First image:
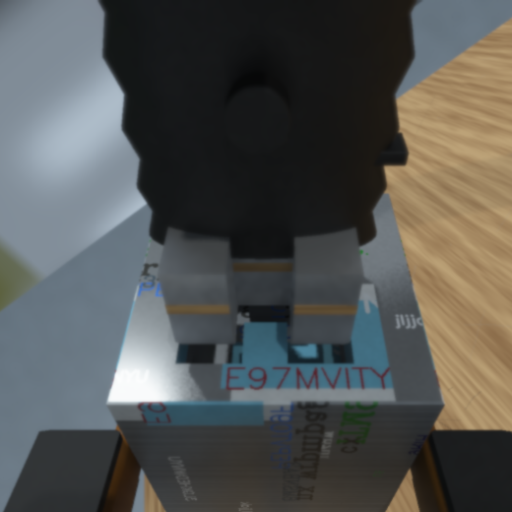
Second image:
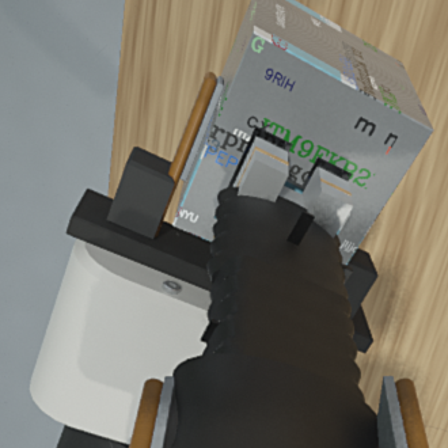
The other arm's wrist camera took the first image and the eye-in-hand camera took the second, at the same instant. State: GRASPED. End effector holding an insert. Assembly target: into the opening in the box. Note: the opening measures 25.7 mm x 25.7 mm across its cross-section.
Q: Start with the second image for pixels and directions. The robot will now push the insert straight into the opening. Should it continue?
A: Yes. It's lined up and straight, so slide it straight in.
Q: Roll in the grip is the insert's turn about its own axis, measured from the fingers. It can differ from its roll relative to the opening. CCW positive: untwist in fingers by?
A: +26°
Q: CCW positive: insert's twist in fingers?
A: -26°
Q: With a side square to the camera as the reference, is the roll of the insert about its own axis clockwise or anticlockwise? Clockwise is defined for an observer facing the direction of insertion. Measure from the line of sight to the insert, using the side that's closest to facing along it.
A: Clockwise
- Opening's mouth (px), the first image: [265, 299]
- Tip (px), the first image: [264, 287]
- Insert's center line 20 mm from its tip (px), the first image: [261, 167]
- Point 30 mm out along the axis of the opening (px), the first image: [261, 105]
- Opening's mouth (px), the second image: [281, 196]
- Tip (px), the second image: [280, 201]
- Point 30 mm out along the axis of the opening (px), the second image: [281, 260]
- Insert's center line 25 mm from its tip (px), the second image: [280, 254]
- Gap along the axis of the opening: 3 mm
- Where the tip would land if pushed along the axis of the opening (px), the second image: [280, 196]
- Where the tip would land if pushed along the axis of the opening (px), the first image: [264, 299]
